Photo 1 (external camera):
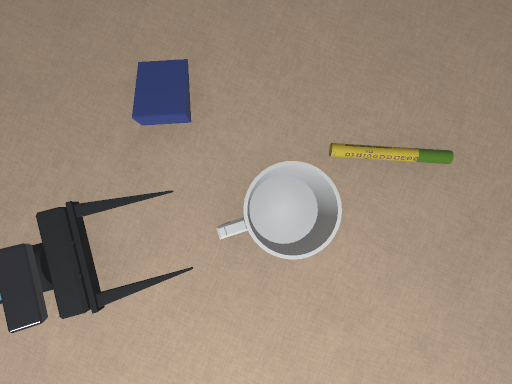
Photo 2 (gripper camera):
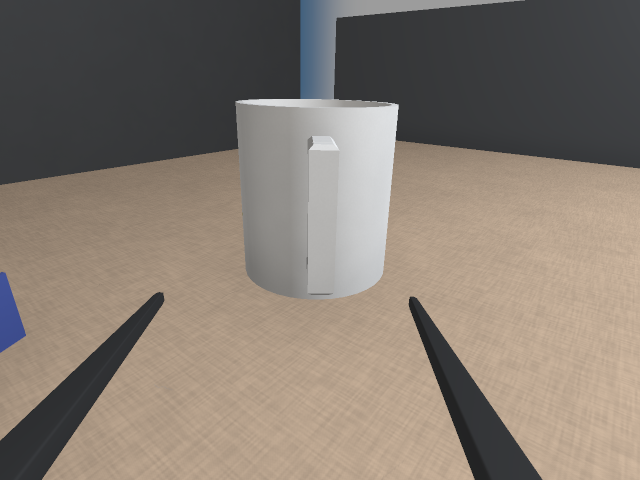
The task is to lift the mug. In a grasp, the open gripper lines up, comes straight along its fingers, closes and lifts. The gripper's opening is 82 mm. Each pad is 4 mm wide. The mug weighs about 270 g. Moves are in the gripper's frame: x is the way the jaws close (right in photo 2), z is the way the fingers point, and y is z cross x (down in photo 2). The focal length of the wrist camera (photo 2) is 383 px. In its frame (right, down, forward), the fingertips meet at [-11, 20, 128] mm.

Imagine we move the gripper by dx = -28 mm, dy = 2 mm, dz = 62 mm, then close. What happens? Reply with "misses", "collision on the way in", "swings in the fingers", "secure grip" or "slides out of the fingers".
collision on the way in

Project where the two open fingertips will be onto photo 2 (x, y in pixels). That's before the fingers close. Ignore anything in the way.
[155, 233] and [323, 236]

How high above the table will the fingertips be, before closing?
39 mm
